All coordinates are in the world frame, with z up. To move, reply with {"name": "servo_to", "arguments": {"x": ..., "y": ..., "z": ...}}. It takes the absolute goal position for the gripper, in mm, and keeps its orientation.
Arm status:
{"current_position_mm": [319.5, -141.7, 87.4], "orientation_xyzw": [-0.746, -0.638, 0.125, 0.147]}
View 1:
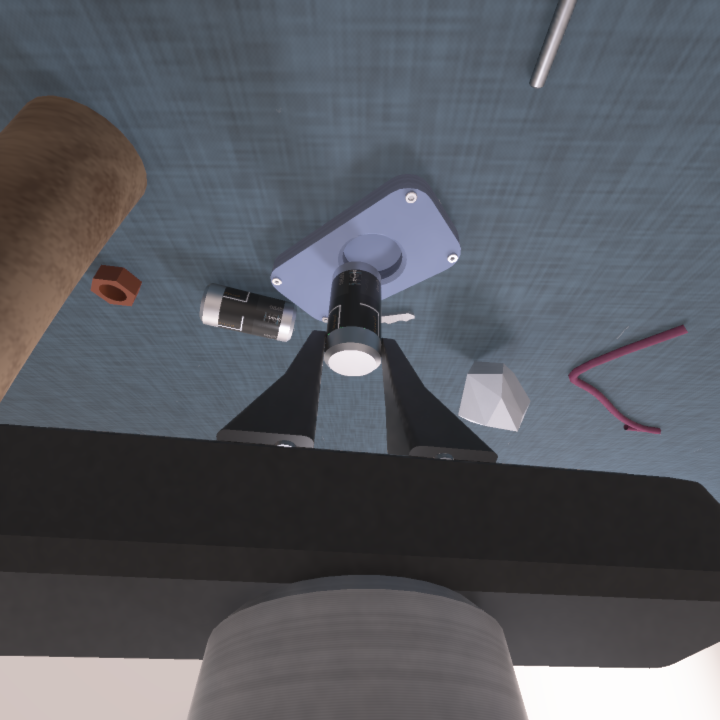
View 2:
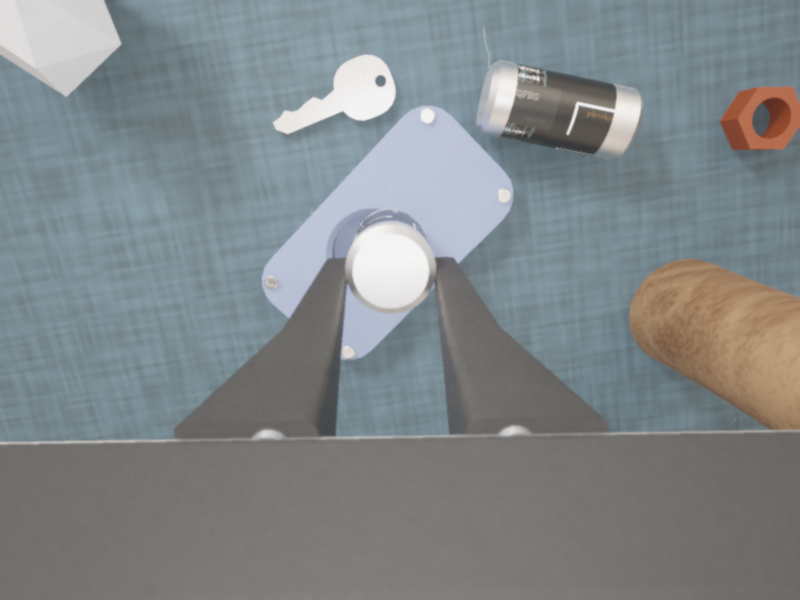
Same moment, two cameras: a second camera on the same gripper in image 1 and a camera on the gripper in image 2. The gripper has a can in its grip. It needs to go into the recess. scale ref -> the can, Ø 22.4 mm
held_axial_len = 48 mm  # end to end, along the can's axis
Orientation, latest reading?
[-0.746, -0.638, 0.125, 0.147]
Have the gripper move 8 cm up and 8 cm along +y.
{"name": "servo_to", "arguments": {"x": 319.5, "y": -61.7, "z": 167.4}}
